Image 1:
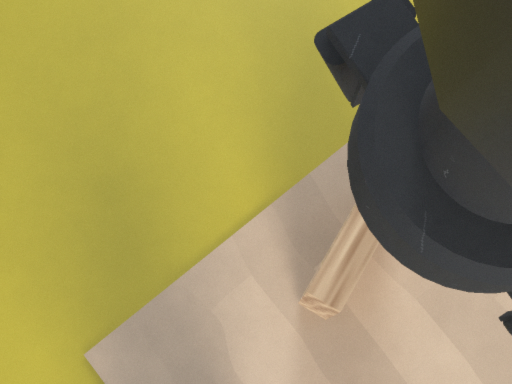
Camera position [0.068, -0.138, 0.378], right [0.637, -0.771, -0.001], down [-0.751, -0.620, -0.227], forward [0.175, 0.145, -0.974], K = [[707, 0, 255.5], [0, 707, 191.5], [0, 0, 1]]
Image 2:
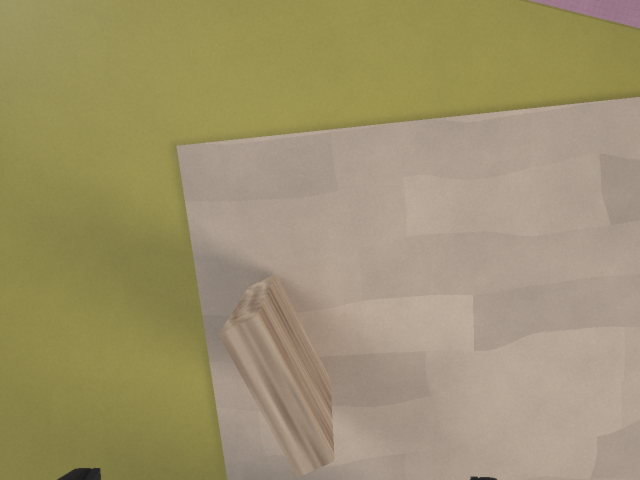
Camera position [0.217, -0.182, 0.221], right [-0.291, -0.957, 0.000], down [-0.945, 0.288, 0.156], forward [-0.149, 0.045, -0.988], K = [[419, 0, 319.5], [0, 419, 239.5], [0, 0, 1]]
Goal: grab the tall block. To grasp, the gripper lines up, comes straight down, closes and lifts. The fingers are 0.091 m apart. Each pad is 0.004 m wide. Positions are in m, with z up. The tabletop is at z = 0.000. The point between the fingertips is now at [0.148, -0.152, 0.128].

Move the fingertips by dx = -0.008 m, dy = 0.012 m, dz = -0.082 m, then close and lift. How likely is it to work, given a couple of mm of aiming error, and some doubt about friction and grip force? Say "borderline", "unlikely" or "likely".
likely
